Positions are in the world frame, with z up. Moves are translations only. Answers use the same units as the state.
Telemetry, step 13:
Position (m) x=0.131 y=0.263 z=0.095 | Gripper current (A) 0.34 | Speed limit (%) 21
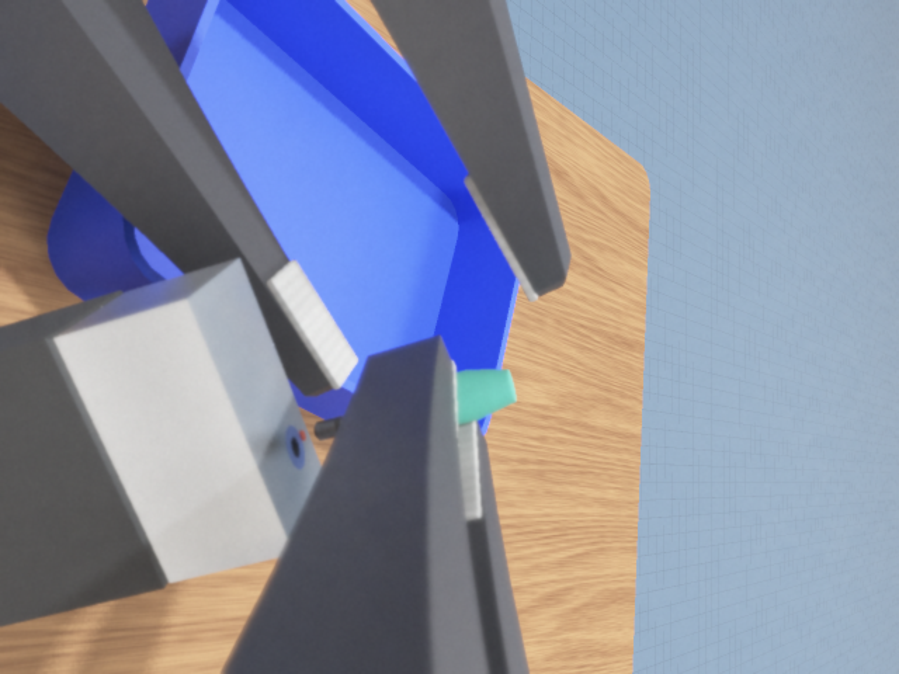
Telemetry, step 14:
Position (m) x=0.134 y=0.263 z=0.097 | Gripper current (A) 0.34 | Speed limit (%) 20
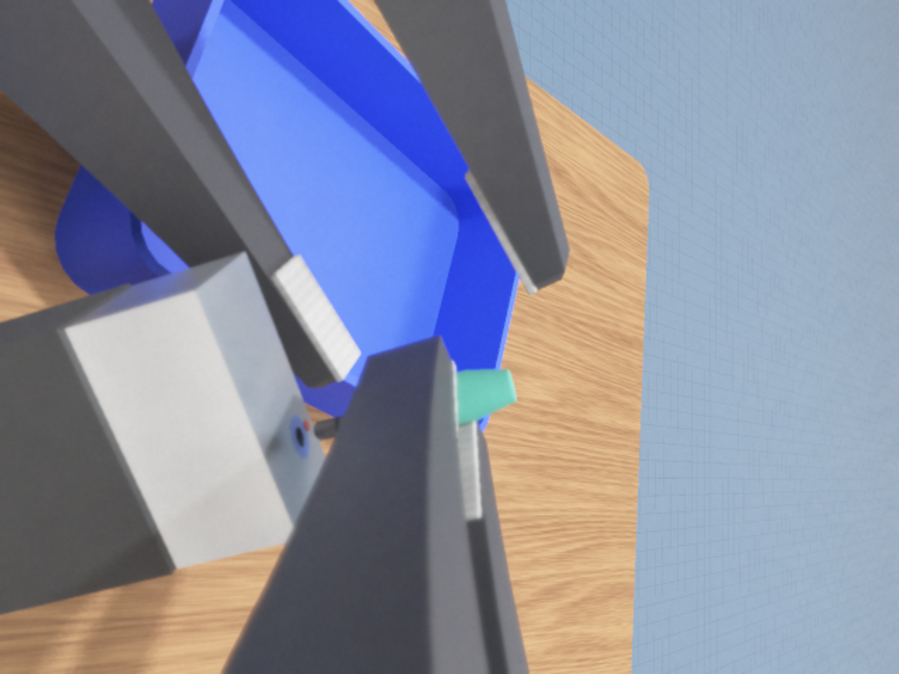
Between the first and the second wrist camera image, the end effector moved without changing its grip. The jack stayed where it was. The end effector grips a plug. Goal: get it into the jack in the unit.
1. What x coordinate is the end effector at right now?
0.134 m

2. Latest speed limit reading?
20%

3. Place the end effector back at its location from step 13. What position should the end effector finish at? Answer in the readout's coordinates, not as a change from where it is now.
x=0.131 y=0.263 z=0.095
